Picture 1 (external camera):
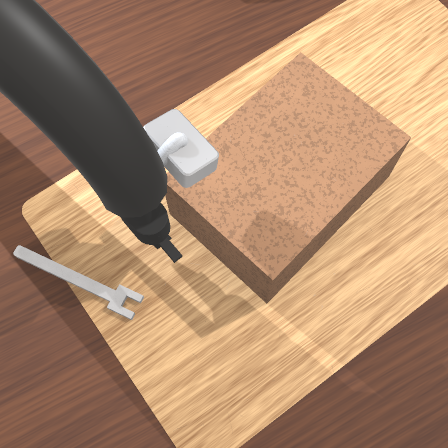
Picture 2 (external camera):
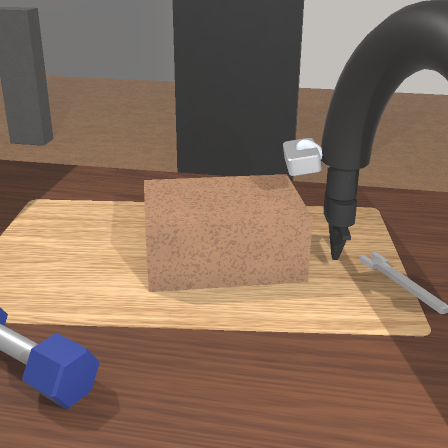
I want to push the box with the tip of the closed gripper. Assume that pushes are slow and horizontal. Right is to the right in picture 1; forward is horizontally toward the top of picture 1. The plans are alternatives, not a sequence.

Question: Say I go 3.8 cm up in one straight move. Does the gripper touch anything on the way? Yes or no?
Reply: No

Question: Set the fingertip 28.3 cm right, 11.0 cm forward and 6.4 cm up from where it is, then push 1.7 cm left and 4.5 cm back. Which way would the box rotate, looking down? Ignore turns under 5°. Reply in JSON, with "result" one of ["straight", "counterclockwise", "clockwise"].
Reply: {"result": "clockwise"}

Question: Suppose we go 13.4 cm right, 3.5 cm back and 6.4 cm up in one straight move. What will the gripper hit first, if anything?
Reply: The box

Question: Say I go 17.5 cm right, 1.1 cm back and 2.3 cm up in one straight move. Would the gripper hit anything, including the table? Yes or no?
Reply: Yes

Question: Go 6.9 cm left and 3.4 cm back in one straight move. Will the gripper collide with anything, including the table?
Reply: No

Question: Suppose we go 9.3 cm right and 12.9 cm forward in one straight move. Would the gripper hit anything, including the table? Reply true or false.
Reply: true
